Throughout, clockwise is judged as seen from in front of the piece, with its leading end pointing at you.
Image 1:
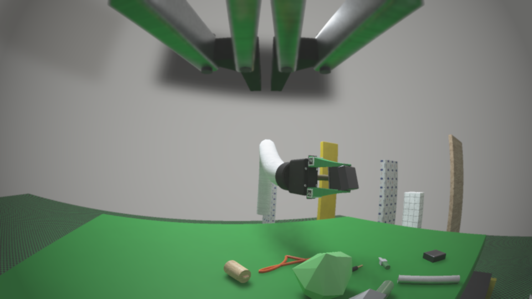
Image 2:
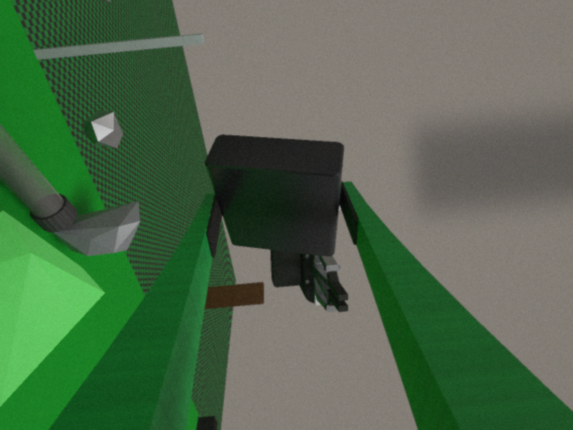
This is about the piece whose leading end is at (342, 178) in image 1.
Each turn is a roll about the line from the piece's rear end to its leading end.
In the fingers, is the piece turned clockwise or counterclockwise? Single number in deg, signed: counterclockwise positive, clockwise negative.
15
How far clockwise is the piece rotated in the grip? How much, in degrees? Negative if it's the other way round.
-15
